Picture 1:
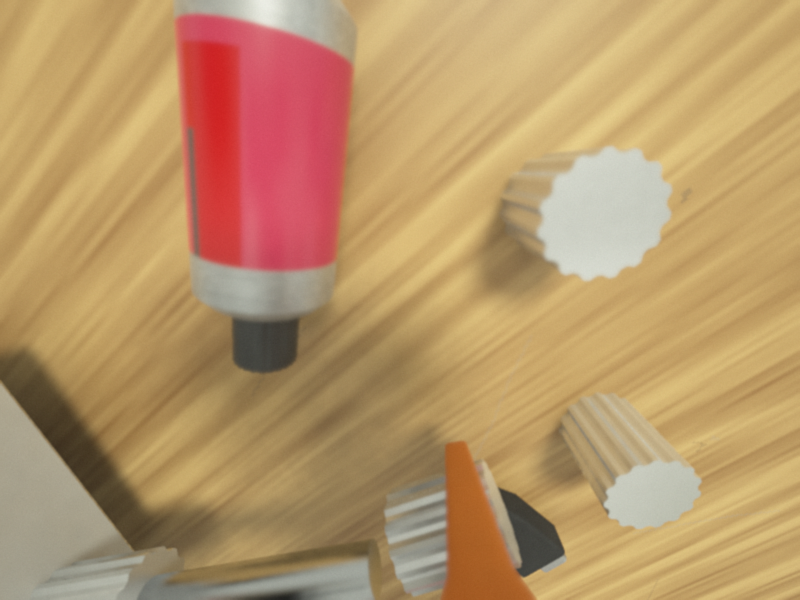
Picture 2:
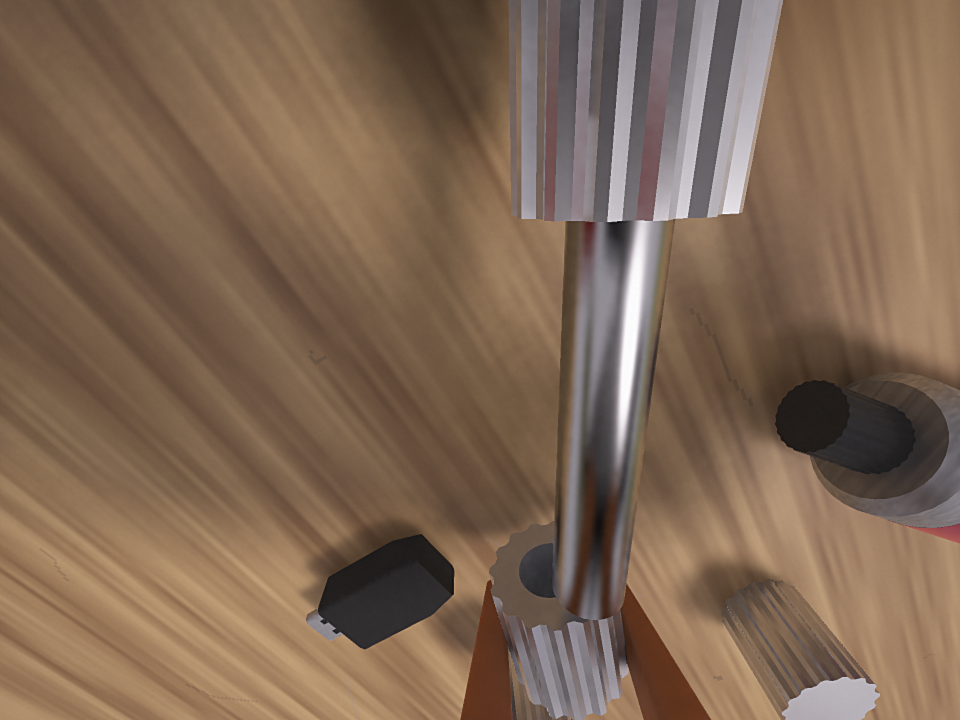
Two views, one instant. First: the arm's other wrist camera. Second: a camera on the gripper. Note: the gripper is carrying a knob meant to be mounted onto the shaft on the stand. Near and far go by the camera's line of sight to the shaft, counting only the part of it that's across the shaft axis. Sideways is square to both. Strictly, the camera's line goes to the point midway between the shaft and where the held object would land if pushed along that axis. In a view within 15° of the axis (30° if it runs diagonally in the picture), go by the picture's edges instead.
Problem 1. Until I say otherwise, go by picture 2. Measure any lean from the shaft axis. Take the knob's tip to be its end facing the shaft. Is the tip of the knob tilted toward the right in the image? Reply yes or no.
no

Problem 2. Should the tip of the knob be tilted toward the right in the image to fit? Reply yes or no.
yes

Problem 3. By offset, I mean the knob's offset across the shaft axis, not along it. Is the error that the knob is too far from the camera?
Yes

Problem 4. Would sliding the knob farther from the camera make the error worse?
Yes

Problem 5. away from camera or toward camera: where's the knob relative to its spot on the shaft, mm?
away from camera, 5.6 mm

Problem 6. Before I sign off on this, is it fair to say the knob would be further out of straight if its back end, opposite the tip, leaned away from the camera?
Yes

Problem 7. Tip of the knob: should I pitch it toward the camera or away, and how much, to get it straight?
Away, 3°

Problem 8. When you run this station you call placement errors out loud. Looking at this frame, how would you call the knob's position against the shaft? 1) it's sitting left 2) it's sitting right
1

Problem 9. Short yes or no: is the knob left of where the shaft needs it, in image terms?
Yes
